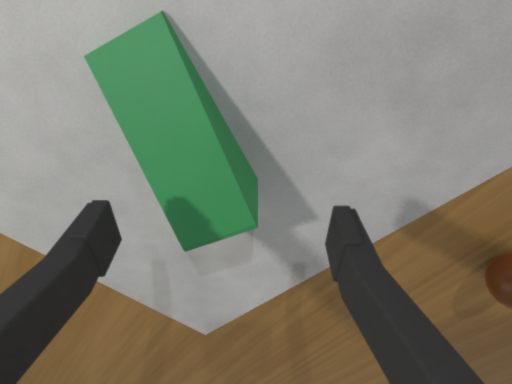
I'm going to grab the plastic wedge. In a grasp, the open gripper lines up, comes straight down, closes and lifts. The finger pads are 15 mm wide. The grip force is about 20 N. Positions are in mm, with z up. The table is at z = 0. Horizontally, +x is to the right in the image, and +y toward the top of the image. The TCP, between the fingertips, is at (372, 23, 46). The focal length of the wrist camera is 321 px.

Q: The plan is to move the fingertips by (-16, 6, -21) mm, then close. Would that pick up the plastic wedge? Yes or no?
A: No

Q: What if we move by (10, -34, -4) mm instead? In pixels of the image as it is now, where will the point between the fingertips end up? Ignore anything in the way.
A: (253, 277)

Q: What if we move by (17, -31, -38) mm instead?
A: (268, 215)

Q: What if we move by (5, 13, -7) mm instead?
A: (237, 178)

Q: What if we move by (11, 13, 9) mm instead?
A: (255, 212)

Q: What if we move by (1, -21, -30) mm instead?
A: (234, 211)

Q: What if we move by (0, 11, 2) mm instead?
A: (220, 199)
